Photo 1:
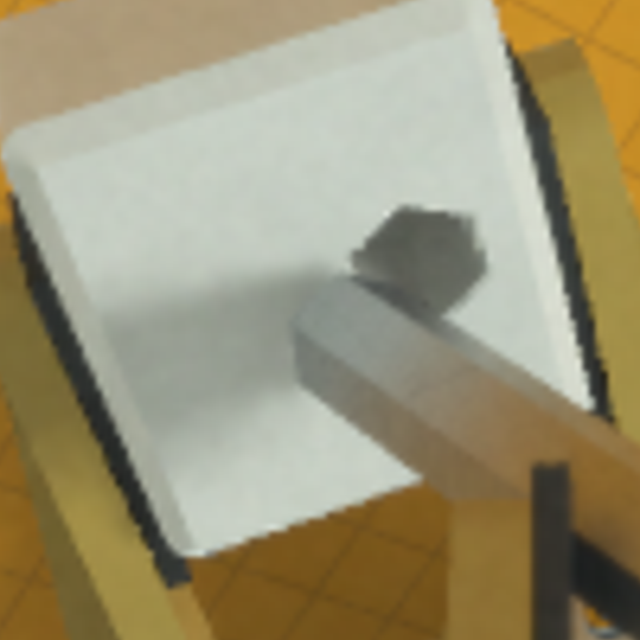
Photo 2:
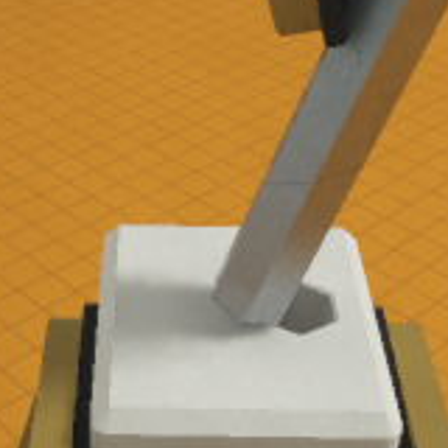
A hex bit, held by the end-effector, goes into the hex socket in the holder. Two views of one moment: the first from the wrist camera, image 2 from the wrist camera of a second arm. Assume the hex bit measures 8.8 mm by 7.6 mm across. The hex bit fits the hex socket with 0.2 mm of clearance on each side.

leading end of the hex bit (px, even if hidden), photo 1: [343, 331]
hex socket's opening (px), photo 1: [419, 268]
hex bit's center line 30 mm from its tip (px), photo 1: [610, 521]
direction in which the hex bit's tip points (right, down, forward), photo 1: [-0.55, -0.41, 0.73]
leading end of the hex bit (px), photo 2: [244, 304]
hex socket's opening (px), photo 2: [296, 305]
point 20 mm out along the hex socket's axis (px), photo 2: [320, 141]
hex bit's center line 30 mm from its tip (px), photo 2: [377, 39]
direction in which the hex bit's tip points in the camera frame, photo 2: [-0.33, 0.75, 0.57]
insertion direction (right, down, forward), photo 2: [0.00, 0.74, 0.67]
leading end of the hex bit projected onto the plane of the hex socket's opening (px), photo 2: [243, 315]
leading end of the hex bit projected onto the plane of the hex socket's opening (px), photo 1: [338, 319]
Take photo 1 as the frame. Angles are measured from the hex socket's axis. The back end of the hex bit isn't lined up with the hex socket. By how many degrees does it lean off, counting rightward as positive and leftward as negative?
+19°
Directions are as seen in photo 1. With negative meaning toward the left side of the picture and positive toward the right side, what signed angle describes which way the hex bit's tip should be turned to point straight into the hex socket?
+19°
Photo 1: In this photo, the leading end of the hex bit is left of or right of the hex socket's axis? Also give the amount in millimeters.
left, 6 mm
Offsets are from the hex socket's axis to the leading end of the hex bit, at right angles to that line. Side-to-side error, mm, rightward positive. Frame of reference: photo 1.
-6 mm
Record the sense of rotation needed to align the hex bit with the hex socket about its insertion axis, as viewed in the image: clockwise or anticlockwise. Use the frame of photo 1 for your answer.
anticlockwise
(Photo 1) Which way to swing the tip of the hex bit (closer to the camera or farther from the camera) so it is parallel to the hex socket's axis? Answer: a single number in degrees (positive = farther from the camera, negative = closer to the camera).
-4
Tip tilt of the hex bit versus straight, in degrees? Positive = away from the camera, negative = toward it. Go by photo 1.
+4°
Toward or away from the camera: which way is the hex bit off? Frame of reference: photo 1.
Away from the camera
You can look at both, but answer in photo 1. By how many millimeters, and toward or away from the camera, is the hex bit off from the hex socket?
1 mm away from the camera.
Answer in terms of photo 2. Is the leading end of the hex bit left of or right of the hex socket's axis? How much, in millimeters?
left, 5 mm
